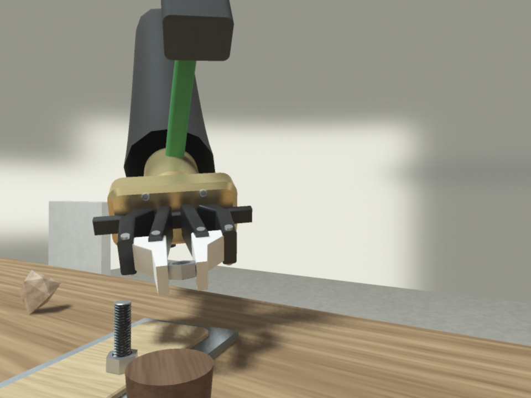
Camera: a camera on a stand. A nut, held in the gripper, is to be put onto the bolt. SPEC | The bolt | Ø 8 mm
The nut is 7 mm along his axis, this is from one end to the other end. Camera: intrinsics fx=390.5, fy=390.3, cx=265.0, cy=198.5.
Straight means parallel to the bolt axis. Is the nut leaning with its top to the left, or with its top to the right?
Top to the left
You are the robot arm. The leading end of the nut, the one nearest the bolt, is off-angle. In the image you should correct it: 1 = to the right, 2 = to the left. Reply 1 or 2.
2
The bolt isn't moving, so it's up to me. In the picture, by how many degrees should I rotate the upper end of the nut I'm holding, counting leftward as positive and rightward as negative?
-4°
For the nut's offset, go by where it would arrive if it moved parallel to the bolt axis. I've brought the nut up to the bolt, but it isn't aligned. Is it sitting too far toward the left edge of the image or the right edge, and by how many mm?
The right edge, 27 mm
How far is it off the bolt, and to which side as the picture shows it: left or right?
27 mm to the right
